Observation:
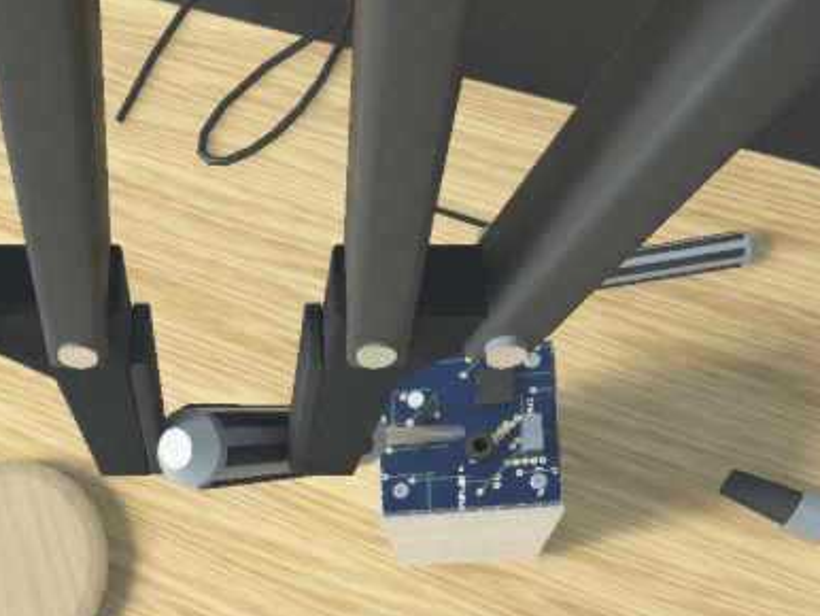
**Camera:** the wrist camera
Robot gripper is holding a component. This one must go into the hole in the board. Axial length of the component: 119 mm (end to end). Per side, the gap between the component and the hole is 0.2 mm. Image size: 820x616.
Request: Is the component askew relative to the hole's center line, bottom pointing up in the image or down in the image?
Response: Up

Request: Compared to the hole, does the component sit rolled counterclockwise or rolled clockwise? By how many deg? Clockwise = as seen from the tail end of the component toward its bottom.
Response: Can't tell exactly from this view: somewhere between 29° clockwise and 7° counterclockwise. A closer look or another angle would help.

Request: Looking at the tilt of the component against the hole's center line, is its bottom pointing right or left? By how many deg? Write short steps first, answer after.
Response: Bottom at (458, 432)
50 mm back along its center line: (375, 436)
If it were straight, that would be at (457, 363)
The difference has a component of 84.8 px left
At about 5.03 px/mm, that's 84.8 / 5.03 = 16.9 mm
Its tail end leans asin(16.9 / 50) = 20° that way, so its bottom points right
So: 20° right
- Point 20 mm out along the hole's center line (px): (482, 423)
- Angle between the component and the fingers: 43°

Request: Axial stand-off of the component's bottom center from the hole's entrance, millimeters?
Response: Hard to tell when looking along the axis: probably 0 to 18 mm. A look from the side would settle it.
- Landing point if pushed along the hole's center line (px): (458, 443)
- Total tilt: 25°
